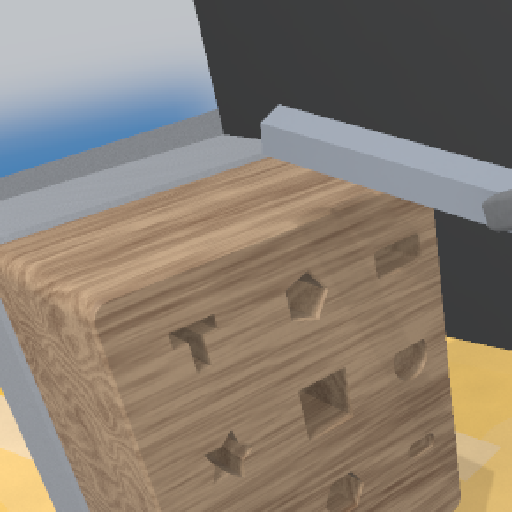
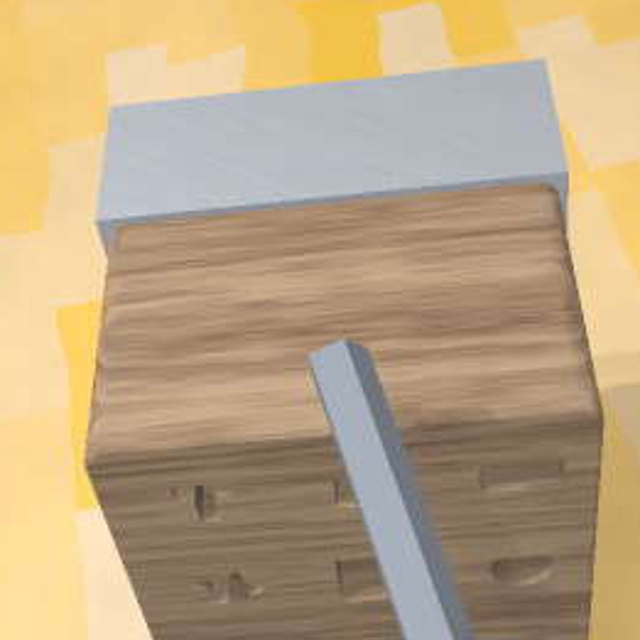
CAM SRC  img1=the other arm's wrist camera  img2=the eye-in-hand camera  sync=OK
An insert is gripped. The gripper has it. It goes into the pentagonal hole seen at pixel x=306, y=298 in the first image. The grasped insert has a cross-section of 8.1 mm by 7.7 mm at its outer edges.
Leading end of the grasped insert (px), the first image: (275, 132)
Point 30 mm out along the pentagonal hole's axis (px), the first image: (422, 338)
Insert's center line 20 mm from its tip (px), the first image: (379, 163)
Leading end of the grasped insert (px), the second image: (336, 357)
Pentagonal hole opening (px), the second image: (362, 490)
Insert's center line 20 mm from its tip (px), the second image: (383, 490)
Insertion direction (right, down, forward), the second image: [-0.02, -0.78, 0.63]
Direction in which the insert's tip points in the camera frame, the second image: [-0.28, -0.85, 0.44]
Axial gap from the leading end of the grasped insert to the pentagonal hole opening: 1.4 mm
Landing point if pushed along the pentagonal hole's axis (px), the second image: (335, 350)
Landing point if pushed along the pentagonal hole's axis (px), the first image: (270, 132)

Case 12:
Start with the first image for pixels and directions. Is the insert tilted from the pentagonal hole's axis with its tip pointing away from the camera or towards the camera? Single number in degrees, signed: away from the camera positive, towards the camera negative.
-18.6

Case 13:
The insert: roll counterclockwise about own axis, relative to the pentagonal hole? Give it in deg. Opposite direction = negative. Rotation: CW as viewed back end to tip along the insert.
+0.3

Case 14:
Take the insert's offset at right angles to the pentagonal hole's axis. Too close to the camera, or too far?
Too close.

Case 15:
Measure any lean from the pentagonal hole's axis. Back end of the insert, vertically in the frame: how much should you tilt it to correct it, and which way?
4.8°, up

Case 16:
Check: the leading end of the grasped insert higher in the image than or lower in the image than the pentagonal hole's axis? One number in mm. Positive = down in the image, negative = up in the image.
-25.6
